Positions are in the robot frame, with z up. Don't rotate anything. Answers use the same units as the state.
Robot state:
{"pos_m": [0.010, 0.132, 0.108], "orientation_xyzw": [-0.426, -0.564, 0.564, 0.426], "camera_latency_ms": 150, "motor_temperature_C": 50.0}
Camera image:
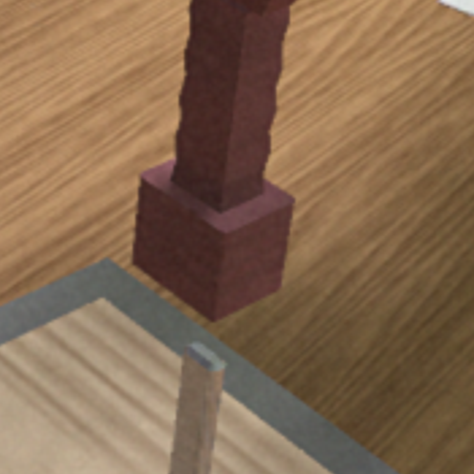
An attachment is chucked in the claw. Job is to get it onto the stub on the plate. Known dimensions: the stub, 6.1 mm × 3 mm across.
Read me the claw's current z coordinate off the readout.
0.108
